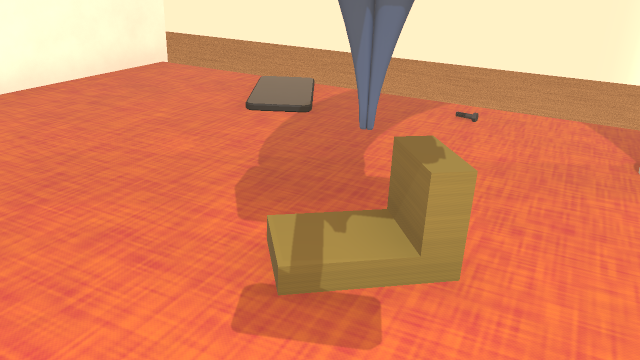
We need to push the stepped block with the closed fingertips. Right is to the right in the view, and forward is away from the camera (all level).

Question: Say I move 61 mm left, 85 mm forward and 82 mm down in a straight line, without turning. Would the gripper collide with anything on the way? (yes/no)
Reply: no
